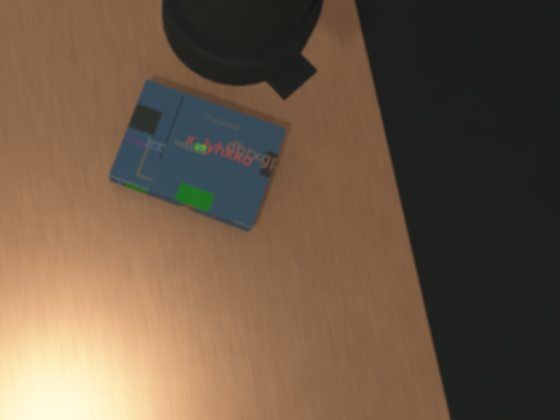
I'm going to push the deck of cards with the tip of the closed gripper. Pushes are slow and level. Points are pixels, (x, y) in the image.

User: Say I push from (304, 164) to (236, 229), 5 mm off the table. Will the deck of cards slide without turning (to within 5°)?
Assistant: No.
